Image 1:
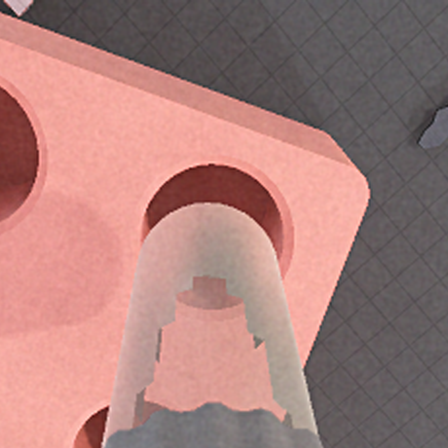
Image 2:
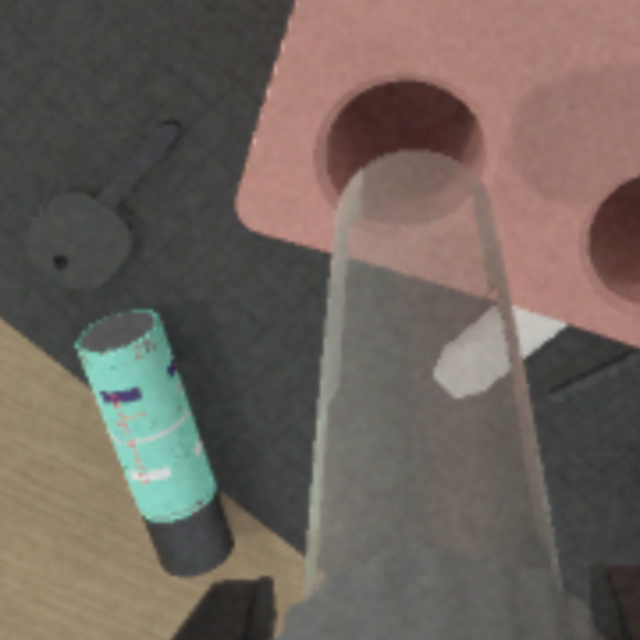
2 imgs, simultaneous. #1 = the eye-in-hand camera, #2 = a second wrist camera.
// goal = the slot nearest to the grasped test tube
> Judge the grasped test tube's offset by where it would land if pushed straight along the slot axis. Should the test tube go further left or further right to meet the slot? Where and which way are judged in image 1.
right
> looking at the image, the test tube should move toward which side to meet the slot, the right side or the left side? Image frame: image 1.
the right side
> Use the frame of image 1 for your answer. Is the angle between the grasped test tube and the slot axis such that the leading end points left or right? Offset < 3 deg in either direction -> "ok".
ok
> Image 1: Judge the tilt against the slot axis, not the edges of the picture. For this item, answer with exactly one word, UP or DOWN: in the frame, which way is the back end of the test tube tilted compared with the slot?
DOWN
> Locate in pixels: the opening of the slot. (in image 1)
[212, 240]
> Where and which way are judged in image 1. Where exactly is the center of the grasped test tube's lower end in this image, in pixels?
[207, 274]
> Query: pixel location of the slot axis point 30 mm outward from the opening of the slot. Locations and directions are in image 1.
[214, 274]
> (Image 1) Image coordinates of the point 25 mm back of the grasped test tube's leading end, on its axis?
[208, 314]
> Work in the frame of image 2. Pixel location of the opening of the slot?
[405, 158]
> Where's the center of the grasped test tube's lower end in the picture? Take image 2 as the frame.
[415, 222]
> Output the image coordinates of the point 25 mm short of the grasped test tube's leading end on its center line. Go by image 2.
[418, 288]
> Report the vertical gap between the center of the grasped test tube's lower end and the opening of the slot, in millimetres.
29.1
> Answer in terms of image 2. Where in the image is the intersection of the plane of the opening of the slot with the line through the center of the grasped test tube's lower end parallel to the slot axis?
[413, 158]
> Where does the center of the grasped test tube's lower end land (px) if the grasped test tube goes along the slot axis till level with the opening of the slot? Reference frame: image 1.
[205, 241]
